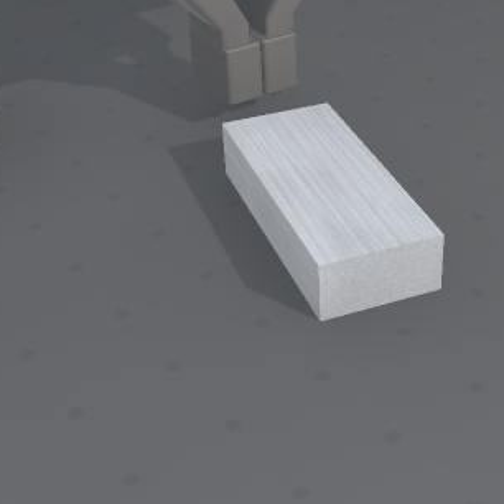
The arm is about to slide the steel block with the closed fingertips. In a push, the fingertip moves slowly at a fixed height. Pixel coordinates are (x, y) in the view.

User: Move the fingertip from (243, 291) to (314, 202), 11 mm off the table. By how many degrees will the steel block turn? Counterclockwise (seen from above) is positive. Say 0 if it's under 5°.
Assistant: 11
